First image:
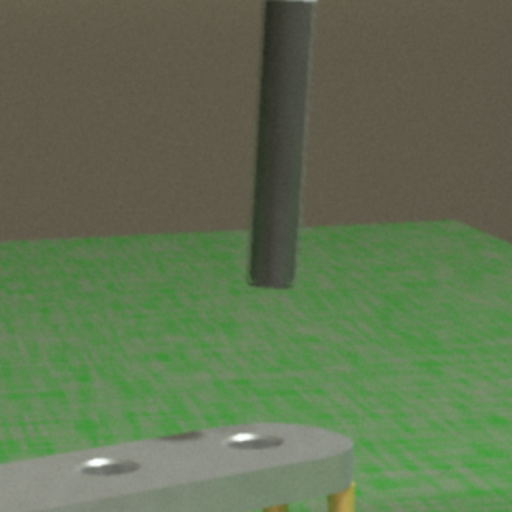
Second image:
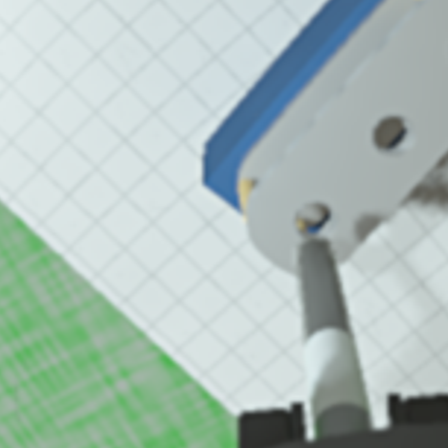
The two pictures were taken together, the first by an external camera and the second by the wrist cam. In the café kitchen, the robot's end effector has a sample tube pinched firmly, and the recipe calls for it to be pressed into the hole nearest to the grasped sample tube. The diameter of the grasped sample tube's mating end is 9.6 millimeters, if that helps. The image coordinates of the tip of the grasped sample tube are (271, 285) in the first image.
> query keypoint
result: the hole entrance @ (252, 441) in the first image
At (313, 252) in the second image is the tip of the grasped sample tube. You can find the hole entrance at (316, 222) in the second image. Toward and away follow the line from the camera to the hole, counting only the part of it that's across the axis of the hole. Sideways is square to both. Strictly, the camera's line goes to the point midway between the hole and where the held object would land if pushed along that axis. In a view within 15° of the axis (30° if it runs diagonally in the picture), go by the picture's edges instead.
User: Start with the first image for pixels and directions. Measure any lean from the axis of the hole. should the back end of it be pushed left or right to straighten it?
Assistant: left
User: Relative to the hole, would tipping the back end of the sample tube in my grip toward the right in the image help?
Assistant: No
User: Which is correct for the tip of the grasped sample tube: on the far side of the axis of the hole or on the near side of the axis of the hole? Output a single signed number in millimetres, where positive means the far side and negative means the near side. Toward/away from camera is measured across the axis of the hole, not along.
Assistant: -2.4
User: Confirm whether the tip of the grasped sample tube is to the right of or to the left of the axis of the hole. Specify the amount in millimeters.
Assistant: 3.8 mm right
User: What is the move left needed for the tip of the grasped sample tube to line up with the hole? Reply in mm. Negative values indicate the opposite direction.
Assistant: 3.8
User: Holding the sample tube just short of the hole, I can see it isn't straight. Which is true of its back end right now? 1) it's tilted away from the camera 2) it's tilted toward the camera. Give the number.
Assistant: 1
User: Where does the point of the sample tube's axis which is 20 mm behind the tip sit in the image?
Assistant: (278, 174)
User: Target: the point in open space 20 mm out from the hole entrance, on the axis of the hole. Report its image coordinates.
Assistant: (251, 336)
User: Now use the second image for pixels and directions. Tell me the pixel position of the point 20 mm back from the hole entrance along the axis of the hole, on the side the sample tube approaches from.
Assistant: (326, 244)
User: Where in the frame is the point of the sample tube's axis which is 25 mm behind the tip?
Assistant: (321, 295)
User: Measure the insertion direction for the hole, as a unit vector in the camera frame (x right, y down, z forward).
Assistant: [-0.09, -0.49, 0.86]
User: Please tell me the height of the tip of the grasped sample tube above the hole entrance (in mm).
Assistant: 29.7
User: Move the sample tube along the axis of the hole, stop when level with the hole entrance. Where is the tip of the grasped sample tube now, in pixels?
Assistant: (300, 218)
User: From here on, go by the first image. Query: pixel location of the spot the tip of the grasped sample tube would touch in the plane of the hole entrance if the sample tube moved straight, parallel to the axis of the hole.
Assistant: (273, 444)
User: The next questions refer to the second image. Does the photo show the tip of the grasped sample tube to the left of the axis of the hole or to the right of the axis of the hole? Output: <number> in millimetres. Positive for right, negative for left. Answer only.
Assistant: -3.5
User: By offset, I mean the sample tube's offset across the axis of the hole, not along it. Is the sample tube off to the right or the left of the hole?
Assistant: It's off to the left.
